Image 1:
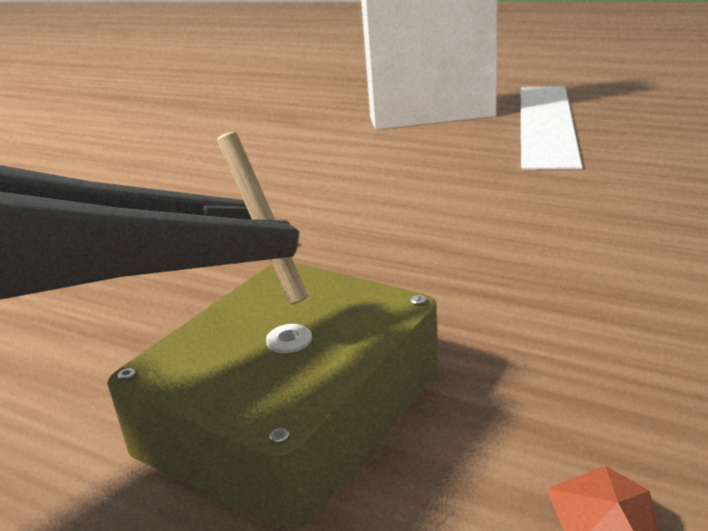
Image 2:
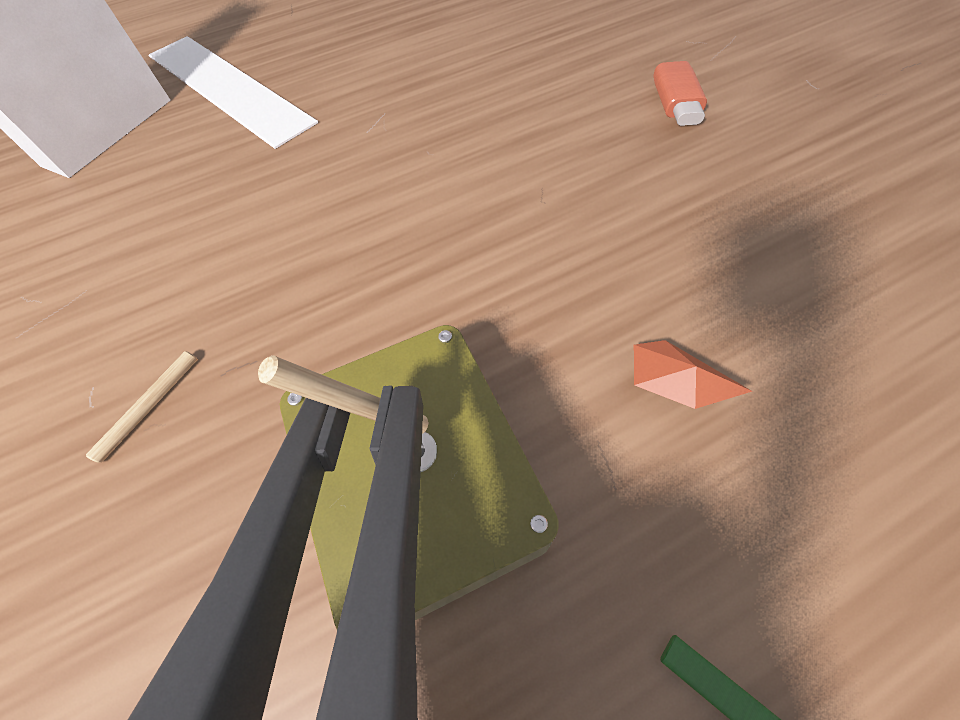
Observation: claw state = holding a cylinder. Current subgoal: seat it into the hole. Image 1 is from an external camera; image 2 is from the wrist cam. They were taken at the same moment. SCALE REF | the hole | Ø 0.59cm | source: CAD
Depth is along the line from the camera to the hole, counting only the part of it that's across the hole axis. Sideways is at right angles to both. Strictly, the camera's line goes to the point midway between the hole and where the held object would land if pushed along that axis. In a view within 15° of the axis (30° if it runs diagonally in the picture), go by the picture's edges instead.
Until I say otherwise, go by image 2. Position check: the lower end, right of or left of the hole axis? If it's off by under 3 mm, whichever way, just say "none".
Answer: right
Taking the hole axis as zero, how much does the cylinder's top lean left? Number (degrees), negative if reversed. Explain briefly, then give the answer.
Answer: Lower end at (421, 425)
30 mm back along its center line: (337, 394)
If it were straight, that would be at (397, 374)
The difference has a component of 63.2 px left
At about 4.73 px/mm, that's 63.2 / 4.73 = 13.4 mm
Its top leans asin(13.4 / 30) = 27° that way, so its lower end points right
So: 27
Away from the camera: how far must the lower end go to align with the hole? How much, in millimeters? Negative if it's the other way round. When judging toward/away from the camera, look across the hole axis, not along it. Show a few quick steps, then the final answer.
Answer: Image 2: lower end at (421, 425), hole at (415, 450)
Image 1: lower end at (299, 301), hole at (288, 335)
Let g be the gap along the axis, d the offset away from image 2's camera, and s the offset to the right in image 2
s ≈ 4.7 mm
In image 2 it looks 4.9 mm out along the axis: 0.36 g + 0.93 d - 0.04 s = 4.9
In image 1 it looks 8.6 mm out along the axis: 0.84 g + 0.43 d - 0.33 s = 8.6
Solving: g = 11.6 mm, d = 1.0 mm
So: -1.0
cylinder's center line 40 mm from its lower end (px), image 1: (238, 162)
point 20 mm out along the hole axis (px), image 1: (279, 272)
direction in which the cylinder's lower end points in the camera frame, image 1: [0.39, 0.91, 0.10]
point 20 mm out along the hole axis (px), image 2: (400, 425)
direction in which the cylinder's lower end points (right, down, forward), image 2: [0.51, 0.34, 0.79]
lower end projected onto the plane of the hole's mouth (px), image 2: (428, 439)
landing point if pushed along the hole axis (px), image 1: (304, 337)
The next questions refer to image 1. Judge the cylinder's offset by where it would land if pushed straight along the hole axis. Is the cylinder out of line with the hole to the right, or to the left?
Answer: right
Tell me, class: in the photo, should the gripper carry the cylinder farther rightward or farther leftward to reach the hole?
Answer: It should carry it farther leftward.
